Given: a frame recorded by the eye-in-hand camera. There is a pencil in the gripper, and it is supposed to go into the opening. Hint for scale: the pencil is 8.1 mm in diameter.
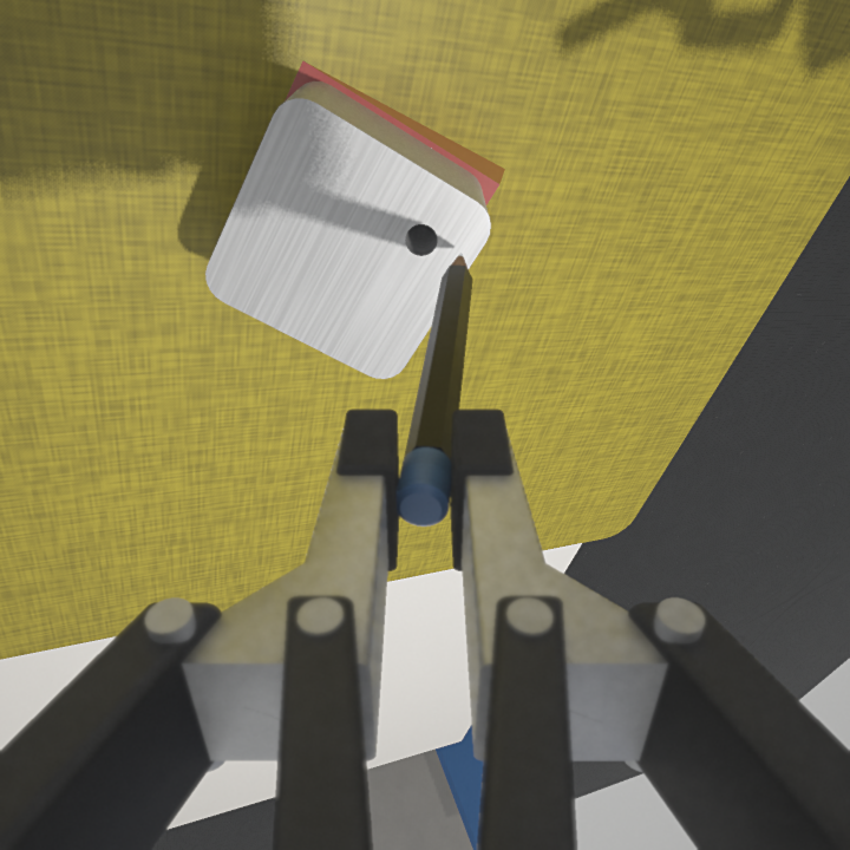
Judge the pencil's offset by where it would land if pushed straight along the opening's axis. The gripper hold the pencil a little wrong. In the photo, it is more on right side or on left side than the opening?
Right side
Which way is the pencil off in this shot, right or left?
It's off to the right.
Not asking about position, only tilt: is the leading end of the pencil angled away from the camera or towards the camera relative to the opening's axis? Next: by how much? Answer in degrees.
Away, 1°
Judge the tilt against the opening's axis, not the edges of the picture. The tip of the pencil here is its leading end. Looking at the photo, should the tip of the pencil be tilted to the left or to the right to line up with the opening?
To the left.
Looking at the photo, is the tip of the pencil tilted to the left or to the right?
To the right.
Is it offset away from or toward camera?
Away
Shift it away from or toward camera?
Toward
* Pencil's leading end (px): (461, 254)
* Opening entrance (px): (421, 240)
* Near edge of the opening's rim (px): (420, 224)
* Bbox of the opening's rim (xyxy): [405, 224, 437, 255]
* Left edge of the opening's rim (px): (405, 241)
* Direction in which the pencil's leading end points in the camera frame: [0.10, -0.54, 0.84]
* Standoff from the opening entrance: 0.42 cm
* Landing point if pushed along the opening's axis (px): (460, 249)
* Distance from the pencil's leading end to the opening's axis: 1.14 cm
